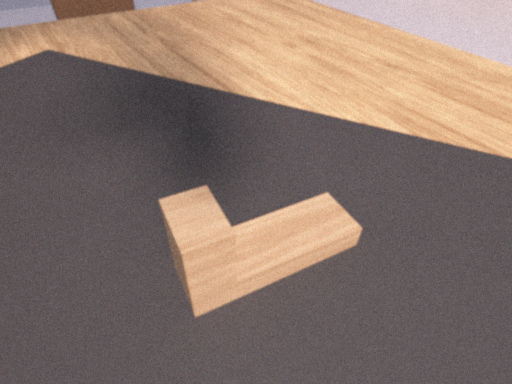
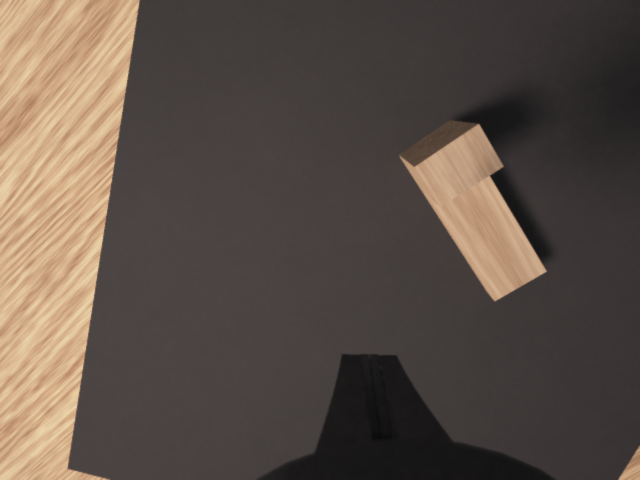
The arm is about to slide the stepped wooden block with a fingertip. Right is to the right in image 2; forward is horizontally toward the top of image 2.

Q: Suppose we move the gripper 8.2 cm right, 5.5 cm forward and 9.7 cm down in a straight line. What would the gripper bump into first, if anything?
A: Nothing
